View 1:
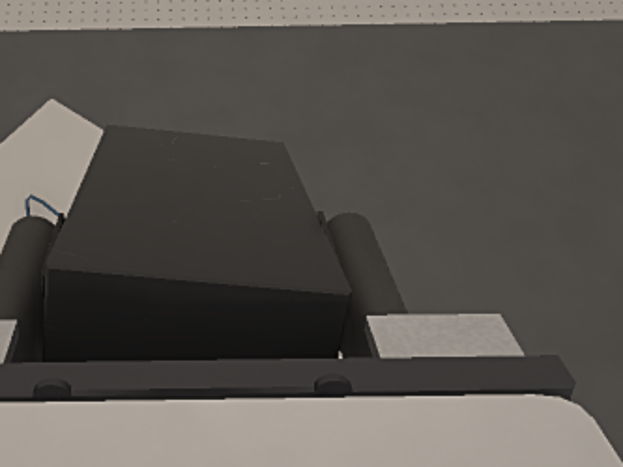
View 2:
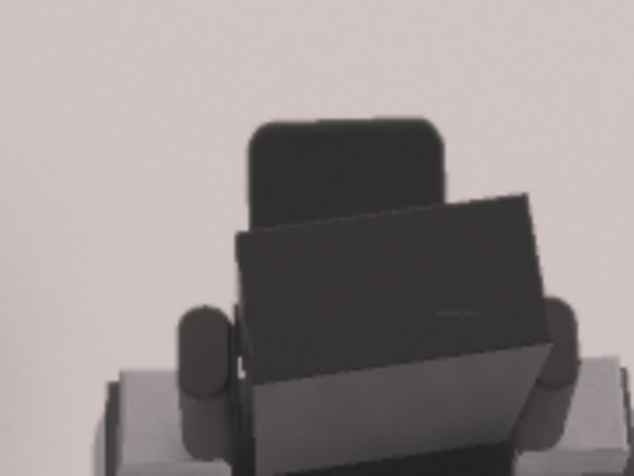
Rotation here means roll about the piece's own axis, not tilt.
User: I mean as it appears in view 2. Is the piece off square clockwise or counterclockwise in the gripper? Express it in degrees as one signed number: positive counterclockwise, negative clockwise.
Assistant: 6
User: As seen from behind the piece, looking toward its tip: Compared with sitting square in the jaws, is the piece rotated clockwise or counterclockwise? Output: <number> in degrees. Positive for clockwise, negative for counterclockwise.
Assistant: 6
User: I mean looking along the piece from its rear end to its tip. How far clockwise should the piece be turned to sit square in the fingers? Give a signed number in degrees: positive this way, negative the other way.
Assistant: -6
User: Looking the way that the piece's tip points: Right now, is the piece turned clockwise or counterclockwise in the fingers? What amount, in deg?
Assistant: Clockwise, 6 degrees
